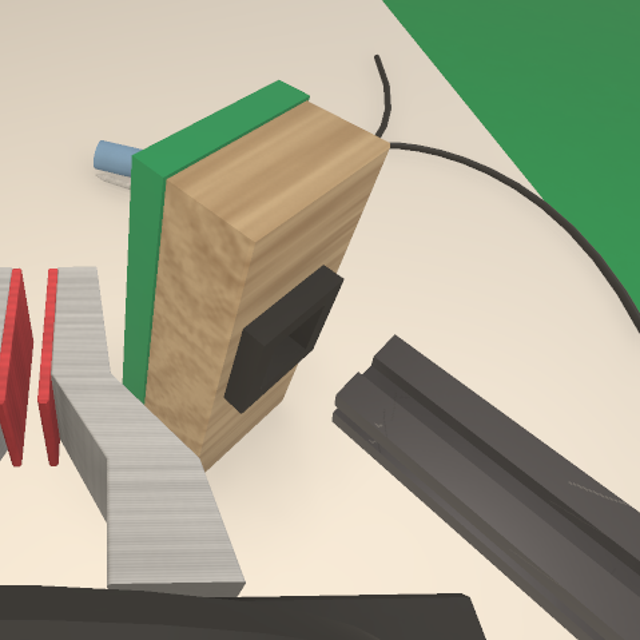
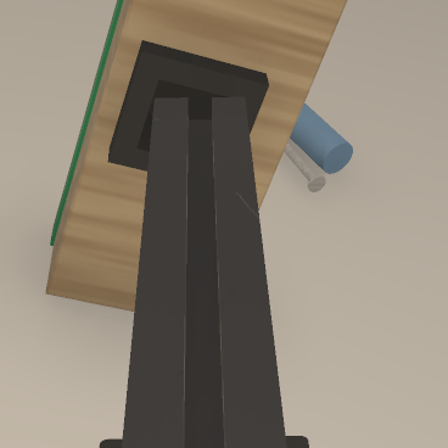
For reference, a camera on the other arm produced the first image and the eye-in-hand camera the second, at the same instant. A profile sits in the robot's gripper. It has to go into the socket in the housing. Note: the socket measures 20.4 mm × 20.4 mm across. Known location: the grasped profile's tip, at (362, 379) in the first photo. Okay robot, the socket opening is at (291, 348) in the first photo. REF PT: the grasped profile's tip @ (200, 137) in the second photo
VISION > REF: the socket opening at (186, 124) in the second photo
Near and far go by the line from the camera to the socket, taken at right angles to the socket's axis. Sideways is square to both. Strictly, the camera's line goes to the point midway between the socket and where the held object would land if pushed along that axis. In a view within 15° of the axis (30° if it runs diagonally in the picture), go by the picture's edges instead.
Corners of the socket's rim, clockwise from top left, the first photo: (275, 347), (324, 304), (305, 349), (259, 390)
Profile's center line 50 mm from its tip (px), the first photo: (588, 562)
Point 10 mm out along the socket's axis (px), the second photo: (188, 145)
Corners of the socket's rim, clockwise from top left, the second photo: (158, 79), (238, 99), (213, 167), (136, 148)
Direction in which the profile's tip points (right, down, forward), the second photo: [-0.02, -0.47, 0.88]
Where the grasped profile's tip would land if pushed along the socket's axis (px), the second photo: (197, 99)
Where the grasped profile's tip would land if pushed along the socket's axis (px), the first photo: (299, 330)
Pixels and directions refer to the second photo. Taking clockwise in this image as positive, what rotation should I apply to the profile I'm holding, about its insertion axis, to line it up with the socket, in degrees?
+18°
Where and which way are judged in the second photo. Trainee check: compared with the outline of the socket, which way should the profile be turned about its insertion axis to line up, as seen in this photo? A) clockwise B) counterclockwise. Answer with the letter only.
A
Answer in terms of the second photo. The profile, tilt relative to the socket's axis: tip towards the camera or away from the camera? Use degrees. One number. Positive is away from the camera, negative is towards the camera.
+2
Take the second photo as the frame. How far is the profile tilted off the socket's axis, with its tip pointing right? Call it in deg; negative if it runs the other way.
+2
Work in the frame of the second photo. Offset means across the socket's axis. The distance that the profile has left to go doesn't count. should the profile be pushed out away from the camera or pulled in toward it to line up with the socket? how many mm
pushed out away from the camera, 7.0 mm
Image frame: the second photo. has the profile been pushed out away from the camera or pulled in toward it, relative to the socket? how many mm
pulled in toward the camera, 7.0 mm
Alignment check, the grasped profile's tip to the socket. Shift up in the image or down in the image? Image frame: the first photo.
Down
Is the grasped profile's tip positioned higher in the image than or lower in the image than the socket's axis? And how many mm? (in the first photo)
Higher, 4.7 mm
